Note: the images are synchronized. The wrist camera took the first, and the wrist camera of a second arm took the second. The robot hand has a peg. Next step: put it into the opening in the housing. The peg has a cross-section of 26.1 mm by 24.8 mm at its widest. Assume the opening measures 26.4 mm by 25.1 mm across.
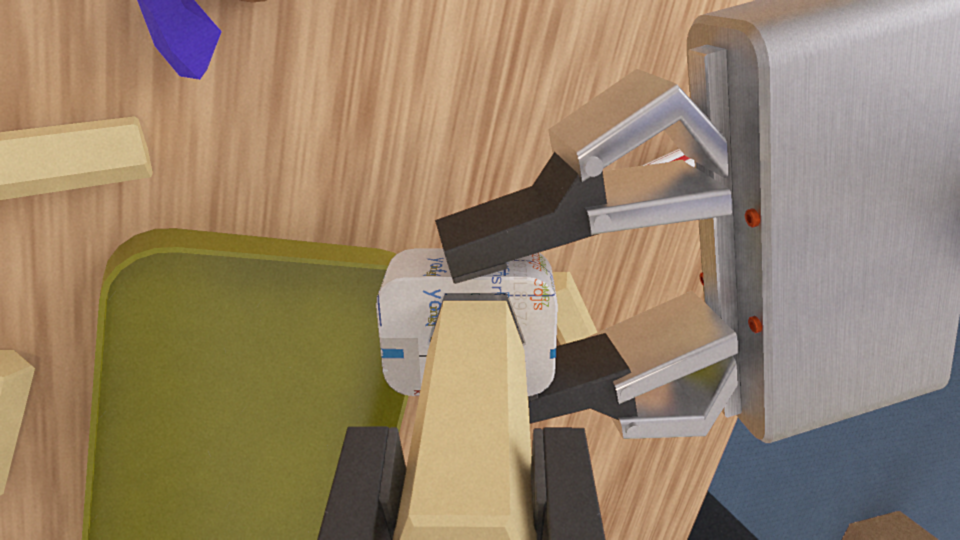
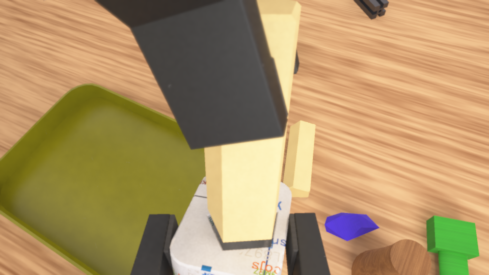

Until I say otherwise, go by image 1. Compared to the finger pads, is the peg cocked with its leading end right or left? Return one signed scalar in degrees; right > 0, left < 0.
0

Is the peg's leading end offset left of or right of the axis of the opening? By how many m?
0.000 m

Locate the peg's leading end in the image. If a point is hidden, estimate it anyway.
(475, 335)

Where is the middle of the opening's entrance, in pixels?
(476, 330)

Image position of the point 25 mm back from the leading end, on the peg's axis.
(472, 392)

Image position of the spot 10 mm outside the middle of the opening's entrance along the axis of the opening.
(474, 350)

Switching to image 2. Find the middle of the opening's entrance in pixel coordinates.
(243, 222)

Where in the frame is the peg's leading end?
(244, 217)

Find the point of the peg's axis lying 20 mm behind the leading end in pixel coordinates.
(245, 175)

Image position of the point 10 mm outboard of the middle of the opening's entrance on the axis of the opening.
(244, 202)

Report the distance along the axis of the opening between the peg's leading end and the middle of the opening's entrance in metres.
0.002 m

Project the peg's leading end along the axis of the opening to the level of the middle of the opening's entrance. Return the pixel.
(243, 222)

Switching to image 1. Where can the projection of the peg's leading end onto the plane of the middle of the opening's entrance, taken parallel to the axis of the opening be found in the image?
(476, 330)
